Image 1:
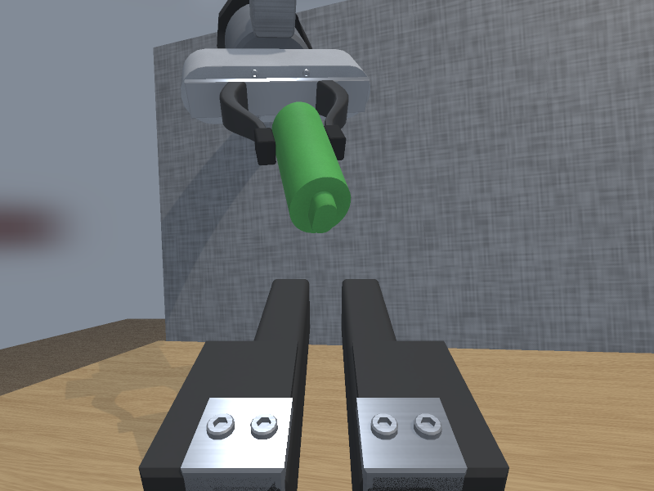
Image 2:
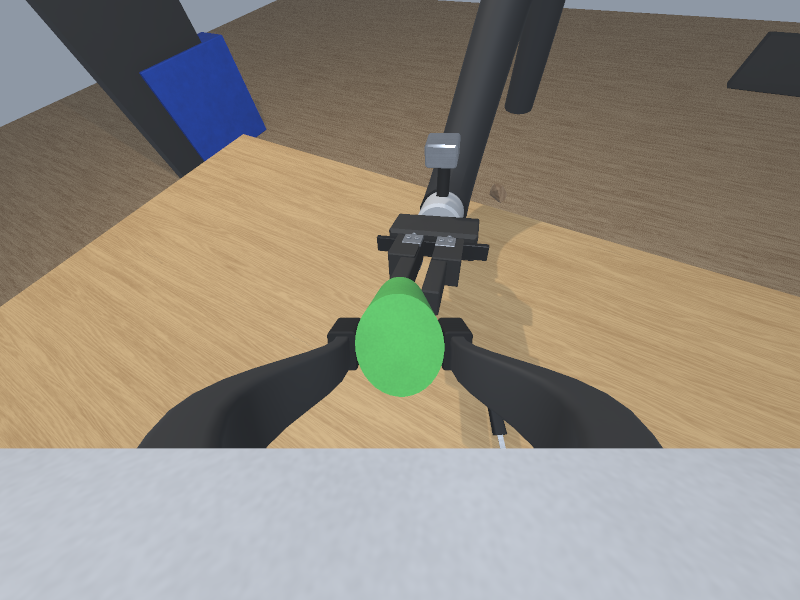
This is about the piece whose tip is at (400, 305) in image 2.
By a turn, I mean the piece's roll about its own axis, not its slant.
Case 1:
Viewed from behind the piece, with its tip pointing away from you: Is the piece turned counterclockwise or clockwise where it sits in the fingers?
counterclockwise
